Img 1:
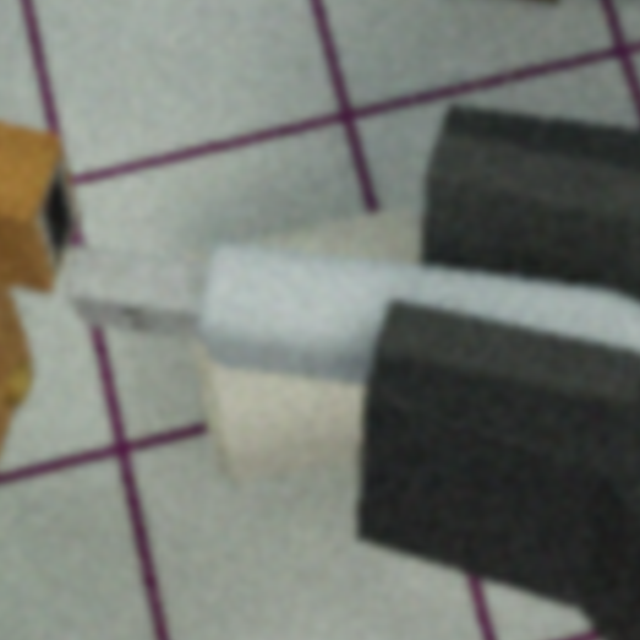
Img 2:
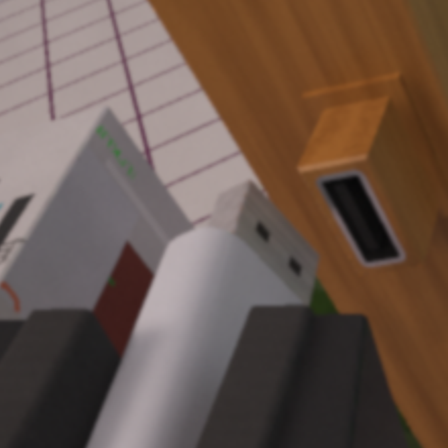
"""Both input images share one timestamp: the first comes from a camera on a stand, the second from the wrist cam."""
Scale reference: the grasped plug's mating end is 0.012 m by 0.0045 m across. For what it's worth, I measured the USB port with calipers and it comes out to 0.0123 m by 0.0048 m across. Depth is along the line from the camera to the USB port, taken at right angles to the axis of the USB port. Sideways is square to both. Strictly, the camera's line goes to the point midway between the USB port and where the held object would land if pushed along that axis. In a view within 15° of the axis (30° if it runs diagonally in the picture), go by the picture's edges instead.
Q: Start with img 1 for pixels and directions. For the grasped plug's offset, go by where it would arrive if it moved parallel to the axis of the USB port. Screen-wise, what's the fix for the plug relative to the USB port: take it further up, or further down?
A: Take it further up on the screen.

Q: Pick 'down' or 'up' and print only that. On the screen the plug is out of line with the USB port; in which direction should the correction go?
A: up

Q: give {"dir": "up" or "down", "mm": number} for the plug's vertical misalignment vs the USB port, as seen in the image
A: {"dir": "down", "mm": 5}

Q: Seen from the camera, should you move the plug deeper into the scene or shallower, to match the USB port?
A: Deeper

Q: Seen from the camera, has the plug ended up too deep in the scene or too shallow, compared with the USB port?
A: Too shallow

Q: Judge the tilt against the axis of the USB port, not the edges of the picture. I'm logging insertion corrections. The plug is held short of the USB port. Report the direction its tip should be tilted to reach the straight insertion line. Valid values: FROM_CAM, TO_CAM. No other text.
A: FROM_CAM

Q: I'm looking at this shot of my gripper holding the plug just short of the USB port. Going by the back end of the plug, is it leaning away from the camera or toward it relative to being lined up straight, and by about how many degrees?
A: Away from the camera, 3°

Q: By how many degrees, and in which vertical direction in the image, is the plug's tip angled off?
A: 5° down
